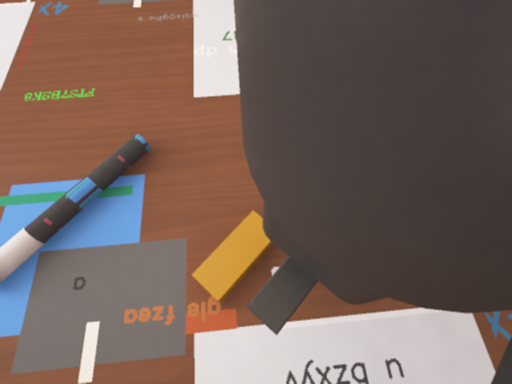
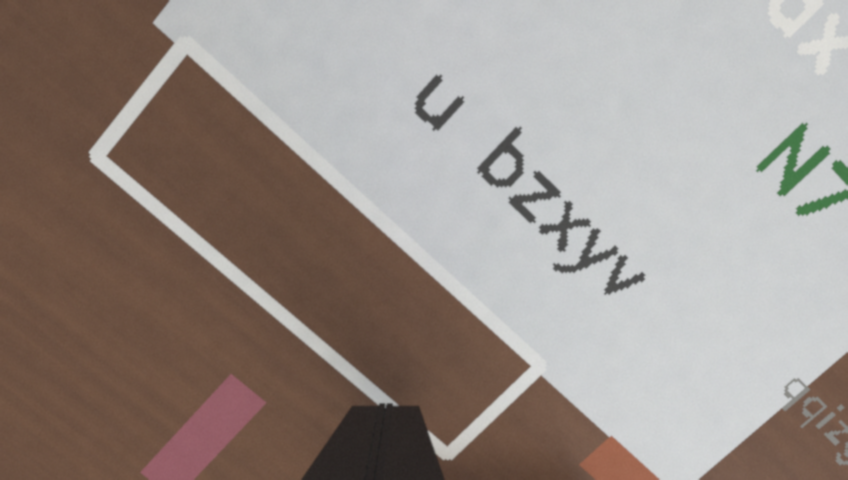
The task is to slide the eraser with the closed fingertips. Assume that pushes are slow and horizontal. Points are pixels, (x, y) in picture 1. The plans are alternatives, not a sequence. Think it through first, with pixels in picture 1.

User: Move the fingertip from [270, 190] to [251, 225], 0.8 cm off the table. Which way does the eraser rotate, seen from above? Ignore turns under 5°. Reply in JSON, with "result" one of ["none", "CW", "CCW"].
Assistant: Center of mass: [237, 254]
The line of the push goes through the center of mass.
That leaves almost no lever to turn it.
Answer: {"result": "none"}

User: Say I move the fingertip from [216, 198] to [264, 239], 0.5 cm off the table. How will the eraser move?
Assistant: Center of mass: [237, 254]
Looking along the push, its line passes 2.1 cm left of the center of mass.
Pushing on the left turns it clockwise.
Answer: It slides, and turns clockwise by about 35° (seen from above).

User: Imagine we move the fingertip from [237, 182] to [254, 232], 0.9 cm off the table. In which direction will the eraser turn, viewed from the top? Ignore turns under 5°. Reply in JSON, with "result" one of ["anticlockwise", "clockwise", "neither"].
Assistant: Center of mass: [237, 254]
Looking along the push, its line passes 1.6 cm left of the center of mass.
Pushing on the left turns it clockwise.
Answer: {"result": "clockwise"}

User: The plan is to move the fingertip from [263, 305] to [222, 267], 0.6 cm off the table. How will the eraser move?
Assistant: Center of mass: [237, 254]
Looking along the push, its line passes 1.2 cm left of the center of mass.
Pushing on the left turns it clockwise.
Answer: It slides, and turns clockwise by about 20° (seen from above).

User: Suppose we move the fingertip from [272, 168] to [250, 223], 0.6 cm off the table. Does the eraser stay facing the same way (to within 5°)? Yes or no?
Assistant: Center of mass: [237, 254]
The line of the push goes through the center of mass.
That leaves almost no lever to turn it.
Answer: Yes

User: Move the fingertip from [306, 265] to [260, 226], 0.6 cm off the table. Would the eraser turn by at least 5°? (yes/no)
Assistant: Center of mass: [237, 254]
Looking along the push, its line passes 2.5 cm right of the center of mass.
Pushing on the right turns it counterclockwise.
Answer: yes
